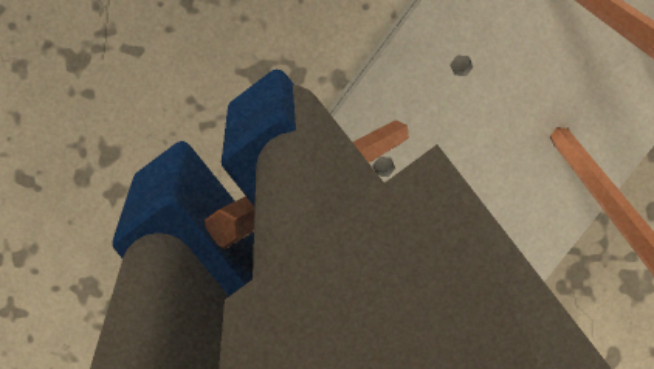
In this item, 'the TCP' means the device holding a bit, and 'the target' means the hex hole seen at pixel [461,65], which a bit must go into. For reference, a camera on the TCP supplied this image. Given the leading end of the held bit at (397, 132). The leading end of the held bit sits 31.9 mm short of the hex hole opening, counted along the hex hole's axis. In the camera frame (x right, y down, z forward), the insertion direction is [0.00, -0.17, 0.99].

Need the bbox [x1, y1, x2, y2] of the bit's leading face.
[386, 120, 409, 144]
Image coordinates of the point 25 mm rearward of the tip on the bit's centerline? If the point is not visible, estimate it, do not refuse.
(357, 154)
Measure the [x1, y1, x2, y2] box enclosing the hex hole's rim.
[450, 55, 473, 76]
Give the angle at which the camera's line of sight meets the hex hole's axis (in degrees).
15.2
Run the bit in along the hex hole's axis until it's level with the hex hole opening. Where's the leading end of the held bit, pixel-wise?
(380, 83)
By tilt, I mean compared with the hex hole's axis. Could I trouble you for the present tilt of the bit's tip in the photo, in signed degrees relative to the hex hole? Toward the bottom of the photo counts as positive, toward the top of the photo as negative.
+8.1°
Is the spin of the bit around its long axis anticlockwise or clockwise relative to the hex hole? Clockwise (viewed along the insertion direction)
clockwise
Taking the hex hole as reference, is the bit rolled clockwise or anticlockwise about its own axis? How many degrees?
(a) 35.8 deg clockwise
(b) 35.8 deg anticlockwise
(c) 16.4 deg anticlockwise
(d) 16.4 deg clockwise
d
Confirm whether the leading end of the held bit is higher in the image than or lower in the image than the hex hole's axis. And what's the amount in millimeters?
3.2 mm lower
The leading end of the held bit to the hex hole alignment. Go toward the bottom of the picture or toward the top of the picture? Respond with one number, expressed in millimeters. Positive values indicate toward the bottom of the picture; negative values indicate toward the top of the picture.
-3.2
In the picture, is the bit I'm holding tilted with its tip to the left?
No
